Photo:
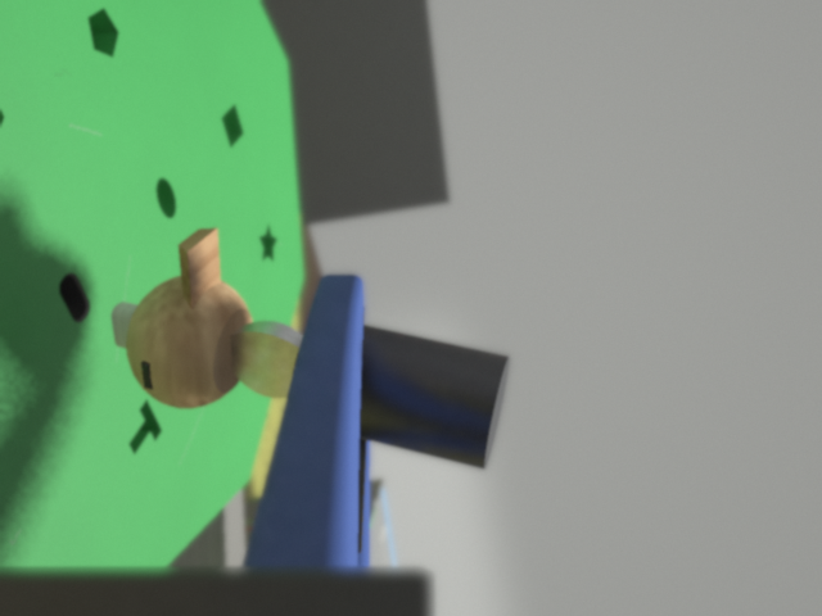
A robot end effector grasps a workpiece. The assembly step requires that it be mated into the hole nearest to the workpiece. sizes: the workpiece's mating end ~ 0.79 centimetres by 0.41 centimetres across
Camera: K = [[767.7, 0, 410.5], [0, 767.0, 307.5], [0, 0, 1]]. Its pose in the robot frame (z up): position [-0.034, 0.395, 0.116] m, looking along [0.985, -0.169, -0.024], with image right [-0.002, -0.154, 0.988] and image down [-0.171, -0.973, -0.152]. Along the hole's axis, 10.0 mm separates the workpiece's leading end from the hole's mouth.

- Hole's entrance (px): (75, 297)
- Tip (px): (119, 324)
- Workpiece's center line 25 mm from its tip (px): (259, 356)
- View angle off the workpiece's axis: 58°
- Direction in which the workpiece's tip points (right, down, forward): [-0.96, -0.20, 0.20]
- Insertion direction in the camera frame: [-0.96, -0.04, 0.27]
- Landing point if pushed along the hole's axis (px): (68, 321)
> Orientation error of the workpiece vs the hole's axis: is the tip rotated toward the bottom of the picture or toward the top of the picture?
Up
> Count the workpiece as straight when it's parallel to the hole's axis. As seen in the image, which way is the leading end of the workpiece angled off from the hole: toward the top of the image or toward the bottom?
top
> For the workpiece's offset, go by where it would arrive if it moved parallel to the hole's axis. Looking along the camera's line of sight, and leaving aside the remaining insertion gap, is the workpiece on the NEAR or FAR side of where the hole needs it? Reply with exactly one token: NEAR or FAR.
NEAR
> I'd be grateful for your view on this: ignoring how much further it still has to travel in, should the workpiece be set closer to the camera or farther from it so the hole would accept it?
farther
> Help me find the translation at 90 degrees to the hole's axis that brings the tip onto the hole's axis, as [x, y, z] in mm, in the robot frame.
[1.9, 3.6, 1.1]
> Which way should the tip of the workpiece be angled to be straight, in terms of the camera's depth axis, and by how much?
Away from the camera, 4°
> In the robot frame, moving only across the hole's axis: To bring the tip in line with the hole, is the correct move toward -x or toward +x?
+x
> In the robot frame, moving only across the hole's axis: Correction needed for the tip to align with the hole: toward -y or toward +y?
+y
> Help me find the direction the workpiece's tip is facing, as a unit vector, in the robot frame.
[0.24, 0.31, -0.92]
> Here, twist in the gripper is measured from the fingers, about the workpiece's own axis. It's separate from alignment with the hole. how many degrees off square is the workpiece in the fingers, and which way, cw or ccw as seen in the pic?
15° cw
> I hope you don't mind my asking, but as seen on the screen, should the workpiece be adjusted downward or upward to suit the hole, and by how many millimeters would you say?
Upward, 4.0 mm
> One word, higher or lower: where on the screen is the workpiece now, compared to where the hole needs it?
lower
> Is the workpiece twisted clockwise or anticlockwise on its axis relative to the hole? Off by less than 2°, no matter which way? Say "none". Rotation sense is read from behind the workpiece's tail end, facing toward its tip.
Clockwise
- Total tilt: 10°
